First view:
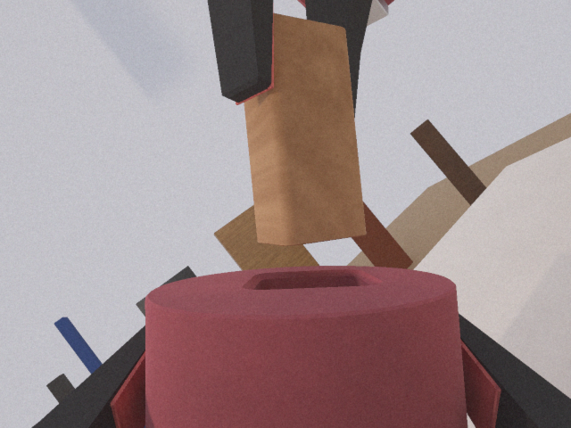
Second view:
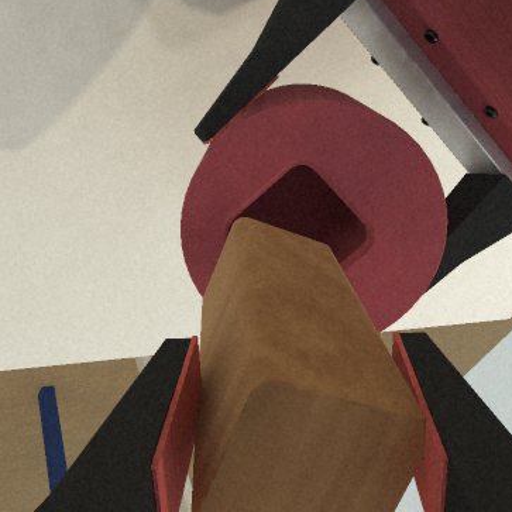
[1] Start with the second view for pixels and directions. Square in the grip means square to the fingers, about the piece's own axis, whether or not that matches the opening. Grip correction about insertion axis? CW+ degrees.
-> -24°
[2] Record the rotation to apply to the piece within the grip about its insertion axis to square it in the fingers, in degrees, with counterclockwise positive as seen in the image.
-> +24°
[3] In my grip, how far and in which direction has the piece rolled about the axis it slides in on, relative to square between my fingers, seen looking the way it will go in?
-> 24° clockwise
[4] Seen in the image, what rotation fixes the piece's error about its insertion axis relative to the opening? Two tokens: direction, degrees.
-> clockwise 26
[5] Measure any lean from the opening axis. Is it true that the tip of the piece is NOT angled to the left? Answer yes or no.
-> no
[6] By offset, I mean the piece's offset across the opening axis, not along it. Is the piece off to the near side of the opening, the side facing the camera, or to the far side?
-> far
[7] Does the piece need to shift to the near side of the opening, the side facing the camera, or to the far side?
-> near
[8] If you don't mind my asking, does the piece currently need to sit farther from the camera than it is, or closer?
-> closer
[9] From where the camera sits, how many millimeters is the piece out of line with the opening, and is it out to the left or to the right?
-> 11 mm, to the left
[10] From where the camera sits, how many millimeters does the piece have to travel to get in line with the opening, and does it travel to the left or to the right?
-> 11 mm, to the right
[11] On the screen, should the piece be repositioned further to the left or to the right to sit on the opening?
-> It should be repositioned further to the right.
